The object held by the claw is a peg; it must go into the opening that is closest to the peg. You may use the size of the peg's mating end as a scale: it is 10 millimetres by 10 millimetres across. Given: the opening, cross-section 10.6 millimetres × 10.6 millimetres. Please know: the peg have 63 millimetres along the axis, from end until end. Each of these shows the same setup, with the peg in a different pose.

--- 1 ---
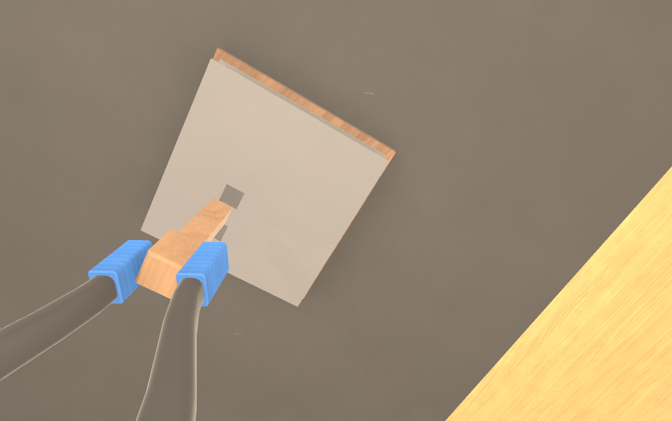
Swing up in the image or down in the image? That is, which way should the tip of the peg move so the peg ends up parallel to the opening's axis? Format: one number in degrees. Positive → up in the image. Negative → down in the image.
0
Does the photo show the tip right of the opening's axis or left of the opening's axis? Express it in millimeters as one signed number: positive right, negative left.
0.1
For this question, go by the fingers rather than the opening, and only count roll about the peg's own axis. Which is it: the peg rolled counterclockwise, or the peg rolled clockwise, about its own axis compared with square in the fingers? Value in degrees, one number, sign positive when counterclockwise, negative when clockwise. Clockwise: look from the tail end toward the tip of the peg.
-29
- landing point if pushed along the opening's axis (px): (231, 197)
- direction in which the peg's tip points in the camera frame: [0.03, -0.36, 0.93]

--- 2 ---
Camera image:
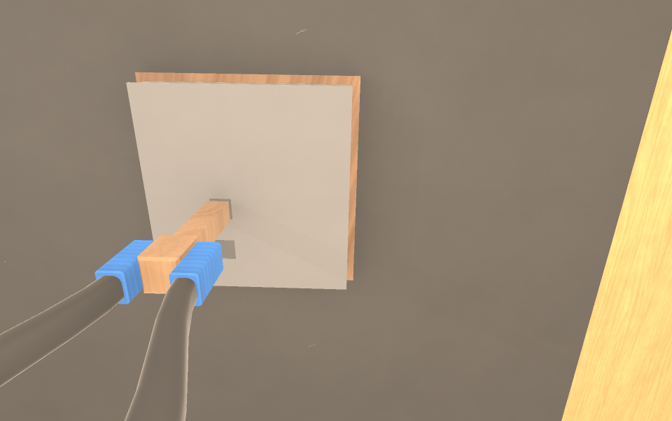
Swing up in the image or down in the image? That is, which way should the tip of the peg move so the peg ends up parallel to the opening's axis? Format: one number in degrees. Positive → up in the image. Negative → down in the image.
0
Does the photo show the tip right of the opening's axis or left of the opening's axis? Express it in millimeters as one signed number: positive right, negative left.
0.0
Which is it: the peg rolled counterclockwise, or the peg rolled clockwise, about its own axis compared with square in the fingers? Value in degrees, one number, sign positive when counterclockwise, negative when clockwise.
0
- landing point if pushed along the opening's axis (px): (220, 208)
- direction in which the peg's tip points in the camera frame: [0.03, -0.36, 0.93]

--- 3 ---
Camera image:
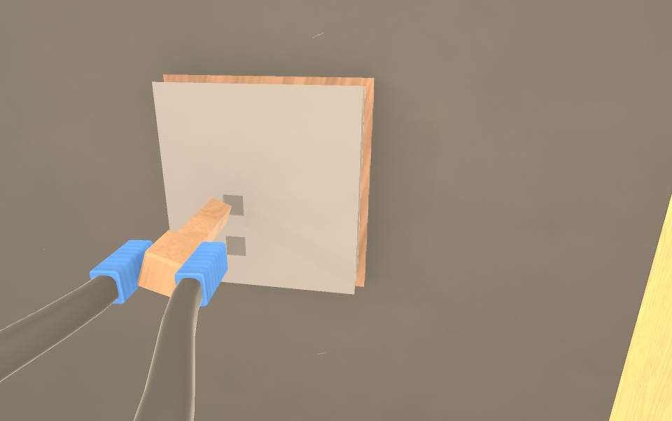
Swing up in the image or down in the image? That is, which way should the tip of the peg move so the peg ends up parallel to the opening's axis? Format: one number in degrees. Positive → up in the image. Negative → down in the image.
-3
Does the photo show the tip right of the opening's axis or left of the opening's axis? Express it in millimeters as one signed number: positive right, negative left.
-3.6
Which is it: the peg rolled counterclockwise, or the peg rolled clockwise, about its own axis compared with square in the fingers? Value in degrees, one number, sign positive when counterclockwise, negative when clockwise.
-22
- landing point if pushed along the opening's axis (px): (226, 206)
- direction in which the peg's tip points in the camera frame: [0.03, -0.36, 0.93]
